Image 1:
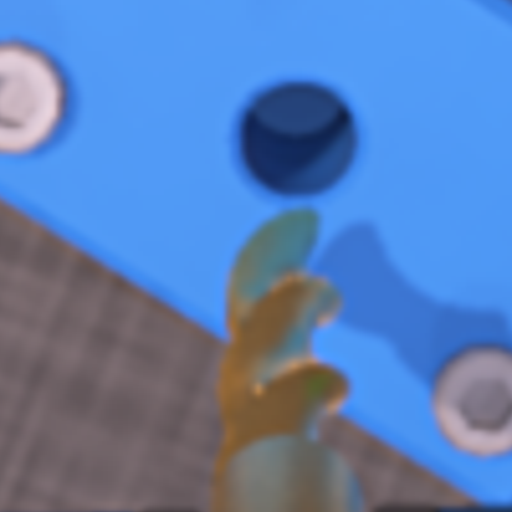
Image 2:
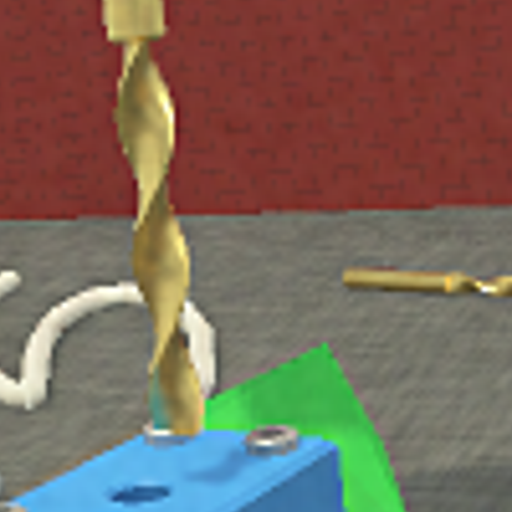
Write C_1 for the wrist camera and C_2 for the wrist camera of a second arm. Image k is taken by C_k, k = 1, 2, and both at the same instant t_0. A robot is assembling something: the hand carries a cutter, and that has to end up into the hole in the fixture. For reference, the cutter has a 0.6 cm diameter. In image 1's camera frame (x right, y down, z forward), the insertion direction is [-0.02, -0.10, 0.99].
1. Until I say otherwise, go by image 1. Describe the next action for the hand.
Shift the cutter 0.09 cm right and 0.47 cm up in the image. Then guide it straight in.
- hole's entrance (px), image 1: (298, 141)
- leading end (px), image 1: (282, 253)
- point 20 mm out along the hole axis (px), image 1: (302, 223)
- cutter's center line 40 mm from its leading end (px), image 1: (286, 494)
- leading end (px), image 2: (178, 430)
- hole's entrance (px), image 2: (141, 491)
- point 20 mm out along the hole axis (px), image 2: (120, 311)
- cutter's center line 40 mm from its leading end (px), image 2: (138, 54)
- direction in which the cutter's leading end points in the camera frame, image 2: [0.09, 0.99, 0.14]
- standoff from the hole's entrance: 0.67 cm
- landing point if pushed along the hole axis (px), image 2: (184, 489)
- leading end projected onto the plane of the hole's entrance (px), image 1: (282, 224)
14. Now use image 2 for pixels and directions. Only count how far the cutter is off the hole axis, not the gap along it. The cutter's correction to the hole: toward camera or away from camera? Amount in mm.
Away from camera, 1.2 mm.
